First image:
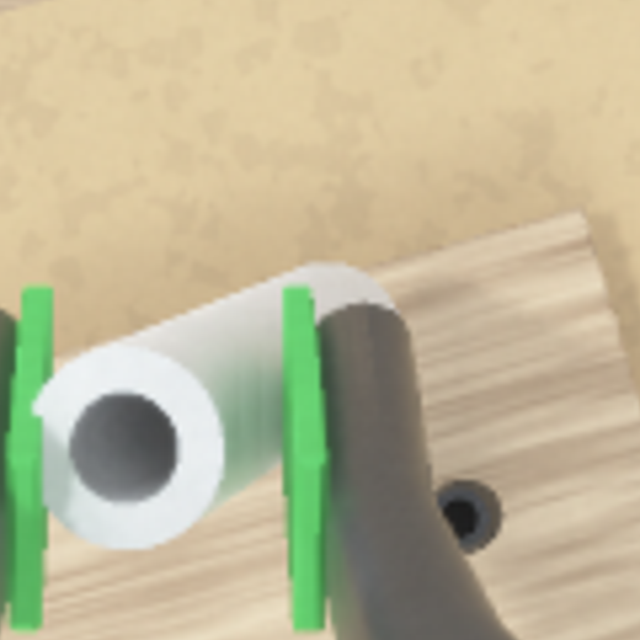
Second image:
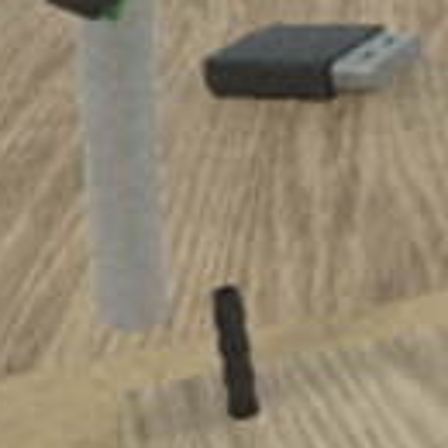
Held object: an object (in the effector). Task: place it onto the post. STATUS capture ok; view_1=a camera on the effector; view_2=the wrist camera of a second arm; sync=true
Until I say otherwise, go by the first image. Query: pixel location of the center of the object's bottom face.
(328, 337)
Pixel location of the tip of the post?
(459, 518)
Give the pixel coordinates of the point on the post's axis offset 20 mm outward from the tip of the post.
(448, 522)
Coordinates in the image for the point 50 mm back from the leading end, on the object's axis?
(135, 441)
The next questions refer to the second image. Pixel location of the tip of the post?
(225, 290)
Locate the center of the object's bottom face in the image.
(132, 313)
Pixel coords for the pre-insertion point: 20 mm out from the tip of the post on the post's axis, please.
(203, 131)
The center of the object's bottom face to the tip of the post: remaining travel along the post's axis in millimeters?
1 mm
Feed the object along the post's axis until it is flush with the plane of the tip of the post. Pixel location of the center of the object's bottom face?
(134, 323)
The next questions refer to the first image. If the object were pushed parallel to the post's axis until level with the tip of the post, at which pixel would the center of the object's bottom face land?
(330, 338)
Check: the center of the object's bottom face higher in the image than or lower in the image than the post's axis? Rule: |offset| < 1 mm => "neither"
higher
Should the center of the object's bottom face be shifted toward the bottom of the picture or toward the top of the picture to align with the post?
down
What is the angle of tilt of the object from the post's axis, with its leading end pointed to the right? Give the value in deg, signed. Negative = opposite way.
+5.7
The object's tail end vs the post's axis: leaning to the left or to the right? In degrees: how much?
left, 5.7 degrees
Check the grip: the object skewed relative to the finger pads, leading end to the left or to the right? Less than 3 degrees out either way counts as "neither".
right
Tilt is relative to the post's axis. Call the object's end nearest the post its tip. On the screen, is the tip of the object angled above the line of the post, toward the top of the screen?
Yes
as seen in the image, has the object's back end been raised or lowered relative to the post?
it's been lowered.
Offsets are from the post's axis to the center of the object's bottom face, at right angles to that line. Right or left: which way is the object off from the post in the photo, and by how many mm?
Left, 7 mm
